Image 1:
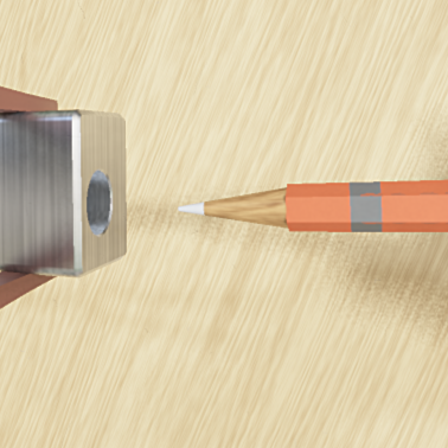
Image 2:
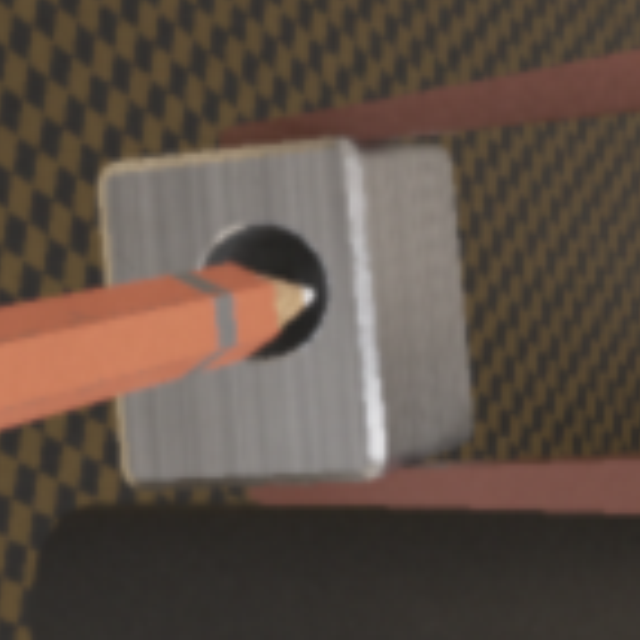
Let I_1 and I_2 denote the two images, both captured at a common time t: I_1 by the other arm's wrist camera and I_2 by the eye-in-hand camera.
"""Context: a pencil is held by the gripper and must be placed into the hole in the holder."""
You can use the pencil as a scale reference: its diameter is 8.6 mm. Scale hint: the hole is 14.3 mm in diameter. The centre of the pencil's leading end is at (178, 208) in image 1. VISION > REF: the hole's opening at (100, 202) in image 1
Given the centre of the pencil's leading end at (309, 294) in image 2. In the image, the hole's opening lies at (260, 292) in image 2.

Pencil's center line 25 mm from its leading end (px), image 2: (215, 316)
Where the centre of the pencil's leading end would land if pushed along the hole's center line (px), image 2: (369, 286)
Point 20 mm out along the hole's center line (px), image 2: (198, 299)
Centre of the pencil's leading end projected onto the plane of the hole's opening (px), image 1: (78, 205)
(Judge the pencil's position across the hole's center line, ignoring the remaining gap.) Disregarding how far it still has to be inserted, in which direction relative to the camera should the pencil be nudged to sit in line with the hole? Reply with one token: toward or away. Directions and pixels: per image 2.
away
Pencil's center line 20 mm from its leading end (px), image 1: (289, 207)
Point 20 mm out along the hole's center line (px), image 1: (188, 205)
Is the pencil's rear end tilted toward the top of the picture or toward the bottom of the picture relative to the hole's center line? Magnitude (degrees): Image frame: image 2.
2° down
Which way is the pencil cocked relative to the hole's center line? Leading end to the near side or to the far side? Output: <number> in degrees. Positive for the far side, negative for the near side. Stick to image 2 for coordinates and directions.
-3
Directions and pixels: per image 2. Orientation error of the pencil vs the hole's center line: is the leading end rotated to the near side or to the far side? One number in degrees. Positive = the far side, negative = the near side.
-3
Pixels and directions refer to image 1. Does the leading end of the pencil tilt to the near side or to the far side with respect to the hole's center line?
Near side
